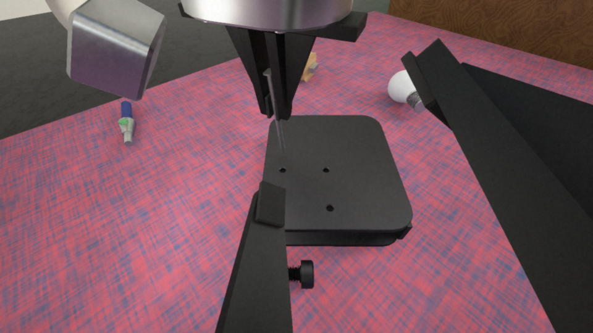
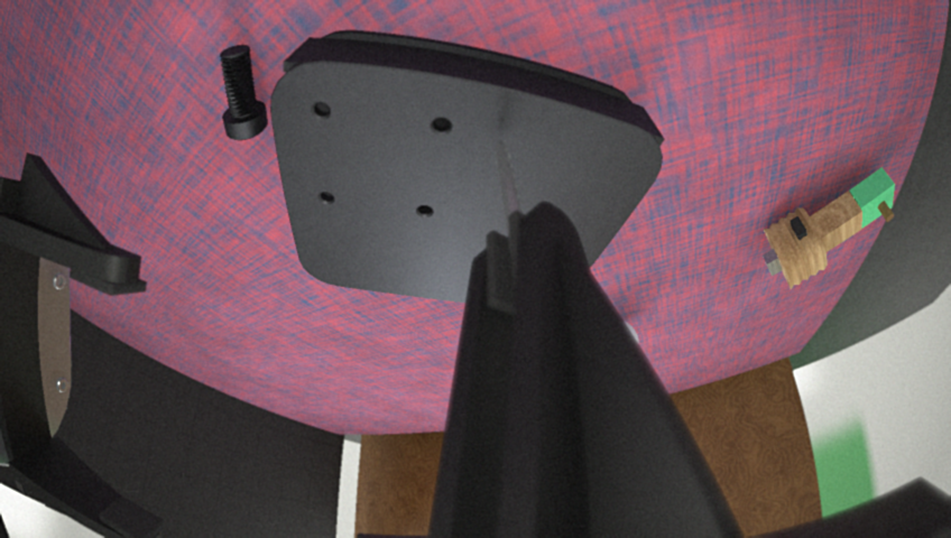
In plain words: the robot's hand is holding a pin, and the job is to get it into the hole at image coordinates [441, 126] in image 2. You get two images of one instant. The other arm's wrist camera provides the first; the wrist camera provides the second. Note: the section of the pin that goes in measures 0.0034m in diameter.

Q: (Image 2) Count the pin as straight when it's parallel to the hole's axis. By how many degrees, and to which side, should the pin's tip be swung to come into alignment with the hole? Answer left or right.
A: 3 degrees, right
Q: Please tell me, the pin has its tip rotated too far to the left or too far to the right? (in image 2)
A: Too far to the left.
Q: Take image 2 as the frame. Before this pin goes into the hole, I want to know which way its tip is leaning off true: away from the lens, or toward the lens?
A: Away from the lens
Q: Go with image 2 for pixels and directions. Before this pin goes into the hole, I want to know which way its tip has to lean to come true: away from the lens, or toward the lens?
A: Toward the lens
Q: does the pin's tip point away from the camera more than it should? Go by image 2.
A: yes
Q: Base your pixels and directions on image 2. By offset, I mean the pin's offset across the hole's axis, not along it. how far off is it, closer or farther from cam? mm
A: farther, 3 mm
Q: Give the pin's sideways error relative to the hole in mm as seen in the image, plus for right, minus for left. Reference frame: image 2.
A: +15 mm
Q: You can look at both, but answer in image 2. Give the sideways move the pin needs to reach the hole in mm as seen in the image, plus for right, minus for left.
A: -15 mm
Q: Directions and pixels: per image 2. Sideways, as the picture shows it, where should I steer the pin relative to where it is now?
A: Further left
